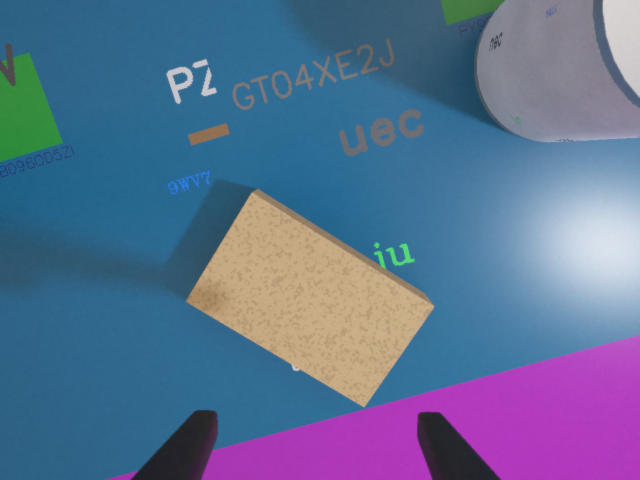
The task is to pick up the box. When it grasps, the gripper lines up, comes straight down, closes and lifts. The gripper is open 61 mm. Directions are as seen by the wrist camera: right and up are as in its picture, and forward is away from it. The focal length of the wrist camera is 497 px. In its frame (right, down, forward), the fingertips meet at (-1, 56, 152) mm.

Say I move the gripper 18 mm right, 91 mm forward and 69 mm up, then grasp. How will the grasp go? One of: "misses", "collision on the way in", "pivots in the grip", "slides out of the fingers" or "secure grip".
collision on the way in

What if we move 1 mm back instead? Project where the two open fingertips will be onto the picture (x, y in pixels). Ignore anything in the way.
(217, 424) and (417, 426)

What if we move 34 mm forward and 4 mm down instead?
(236, 399) and (399, 400)

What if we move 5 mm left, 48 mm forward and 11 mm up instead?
(229, 352) and (380, 353)

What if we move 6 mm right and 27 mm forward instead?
(249, 396) and (419, 397)

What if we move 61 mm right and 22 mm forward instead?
(404, 400) and (578, 401)

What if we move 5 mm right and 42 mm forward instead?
(251, 384) and (407, 385)

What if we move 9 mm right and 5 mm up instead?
(247, 407) and (446, 409)

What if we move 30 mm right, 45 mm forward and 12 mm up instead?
(317, 350) and (471, 351)
